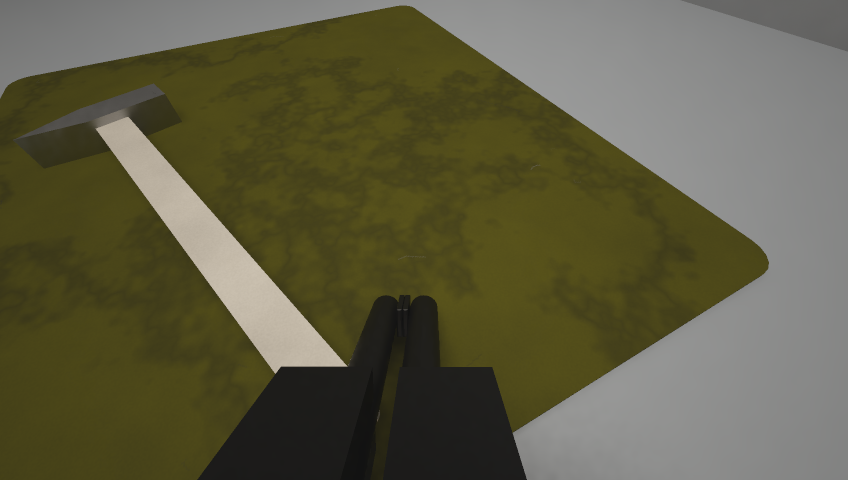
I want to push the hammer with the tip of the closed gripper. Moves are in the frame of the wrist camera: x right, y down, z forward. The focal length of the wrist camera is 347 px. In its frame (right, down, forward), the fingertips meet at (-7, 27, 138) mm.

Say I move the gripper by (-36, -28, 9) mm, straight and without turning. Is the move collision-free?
Yes
